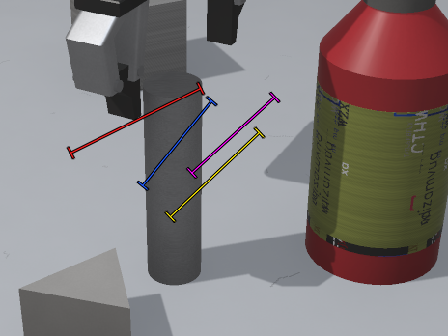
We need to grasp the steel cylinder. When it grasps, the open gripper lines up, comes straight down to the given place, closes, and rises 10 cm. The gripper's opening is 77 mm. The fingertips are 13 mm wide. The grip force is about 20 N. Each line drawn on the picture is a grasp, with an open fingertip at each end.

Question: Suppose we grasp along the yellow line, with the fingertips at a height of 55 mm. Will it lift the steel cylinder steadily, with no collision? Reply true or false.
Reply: false
